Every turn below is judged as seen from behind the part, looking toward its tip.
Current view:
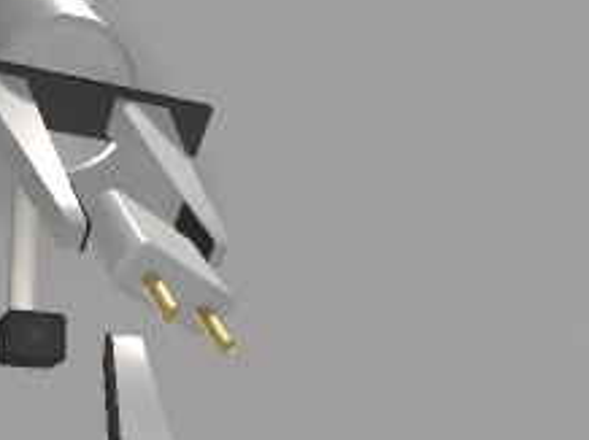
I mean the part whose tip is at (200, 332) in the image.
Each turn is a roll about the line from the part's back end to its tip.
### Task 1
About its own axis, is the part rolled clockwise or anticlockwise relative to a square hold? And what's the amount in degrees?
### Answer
anticlockwise, 23.1°

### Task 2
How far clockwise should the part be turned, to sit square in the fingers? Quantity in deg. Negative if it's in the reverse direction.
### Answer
+23.1
